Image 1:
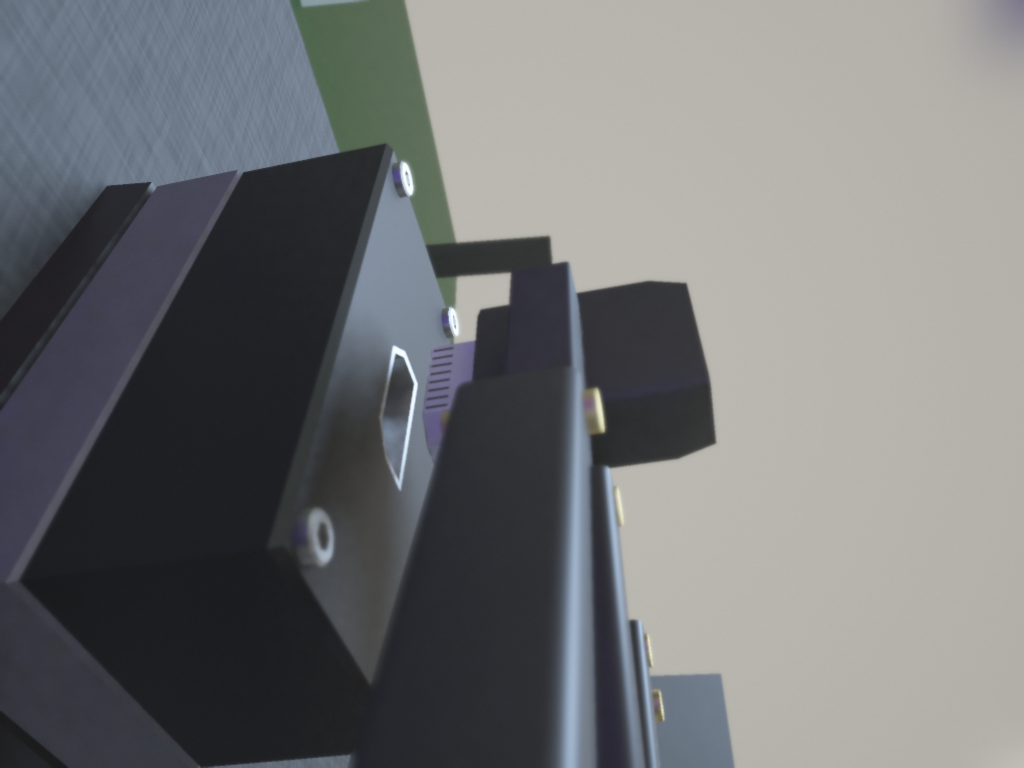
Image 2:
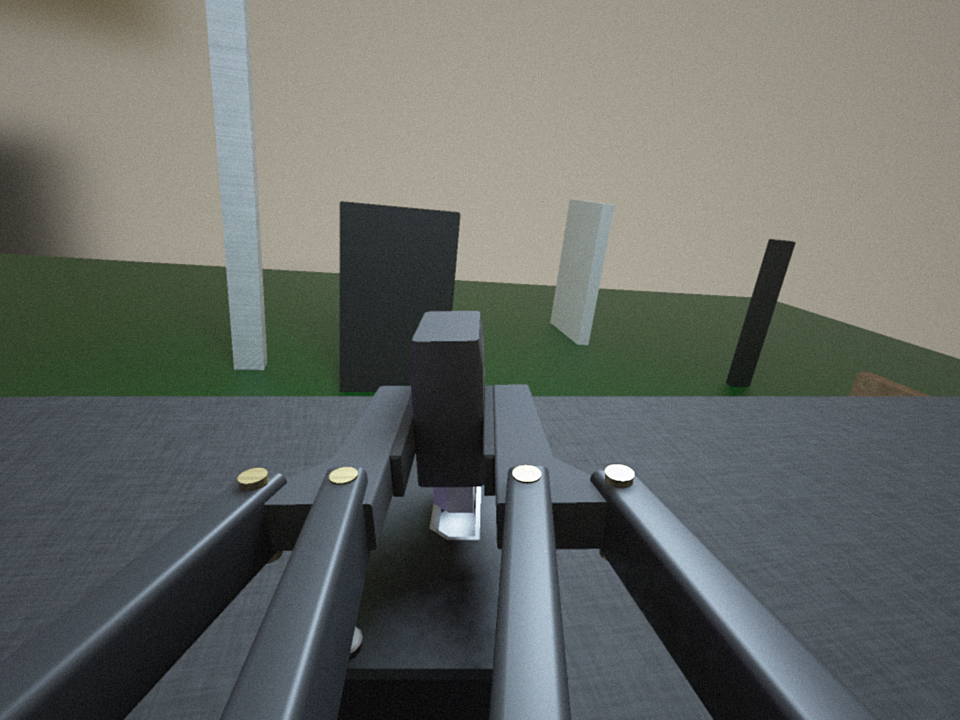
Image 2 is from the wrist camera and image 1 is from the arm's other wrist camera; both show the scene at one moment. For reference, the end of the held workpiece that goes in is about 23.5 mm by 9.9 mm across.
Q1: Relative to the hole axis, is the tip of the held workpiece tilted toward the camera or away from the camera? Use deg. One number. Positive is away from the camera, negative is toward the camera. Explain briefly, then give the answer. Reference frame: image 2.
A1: Tip at (455, 485)
30 mm back along its center line: (451, 378)
If it were straight, that would be at (451, 378)
The difference has a component of 0.1 px away from the camera
At about 1.55 px/mm, that's 0.1 / 1.55 = 0.1 mm
Its rear end leans asin(0.1 / 30) = 0° that way
=> 0
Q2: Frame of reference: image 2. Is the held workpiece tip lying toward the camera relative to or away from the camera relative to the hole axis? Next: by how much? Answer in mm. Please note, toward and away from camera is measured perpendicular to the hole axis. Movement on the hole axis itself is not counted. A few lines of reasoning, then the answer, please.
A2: Image 2: tip at (455, 485), hole at (456, 506)
Image 1: tip at (435, 401), hole at (398, 407)
Let g be the gap along the axis, d the offset away from image 2's camera, and s the offset to the right in image 2
s ≈ 0.0 mm
In image 2 it looks 5.2 mm out along the axis: 0.81 g + 0.59 d = 5.2
In image 1 it looks -0.1 mm across the axis (down is positive): -0.71 d + 0.7 s = -0.1
Solving: g = 6.3 mm, d = 0.1 mm
=> away, 0.1 mm
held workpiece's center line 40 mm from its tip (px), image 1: (678, 363)
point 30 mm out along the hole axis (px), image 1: (576, 380)
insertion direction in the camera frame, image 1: [-0.98, 0.15, 0.16]
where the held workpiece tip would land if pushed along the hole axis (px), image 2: (456, 505)
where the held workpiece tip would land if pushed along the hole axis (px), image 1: (398, 407)
